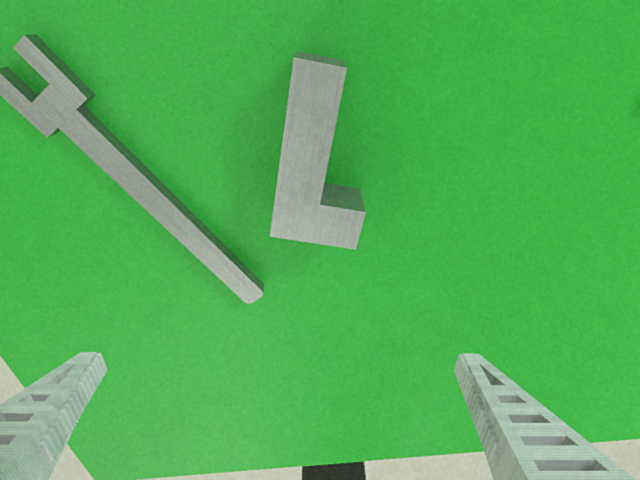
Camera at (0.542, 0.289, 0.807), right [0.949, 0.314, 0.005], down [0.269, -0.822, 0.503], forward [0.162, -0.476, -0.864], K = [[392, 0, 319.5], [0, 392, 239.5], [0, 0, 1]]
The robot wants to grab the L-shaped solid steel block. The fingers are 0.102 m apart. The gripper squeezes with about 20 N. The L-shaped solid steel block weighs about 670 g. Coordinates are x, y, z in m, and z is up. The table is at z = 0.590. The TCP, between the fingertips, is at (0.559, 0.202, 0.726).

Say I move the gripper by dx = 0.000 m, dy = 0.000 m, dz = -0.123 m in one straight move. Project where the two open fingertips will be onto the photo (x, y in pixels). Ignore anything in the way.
(207, 192) and (389, 193)

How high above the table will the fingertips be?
0.013 m

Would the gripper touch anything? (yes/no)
no

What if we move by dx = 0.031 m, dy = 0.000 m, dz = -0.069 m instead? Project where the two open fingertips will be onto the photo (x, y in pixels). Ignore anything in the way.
(246, 258) and (469, 260)

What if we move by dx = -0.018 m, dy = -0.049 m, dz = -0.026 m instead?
(83, 383) and (338, 384)

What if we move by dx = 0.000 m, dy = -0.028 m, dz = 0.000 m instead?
(100, 419) and (414, 420)

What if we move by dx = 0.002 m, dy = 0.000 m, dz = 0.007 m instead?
(101, 381) and (470, 382)
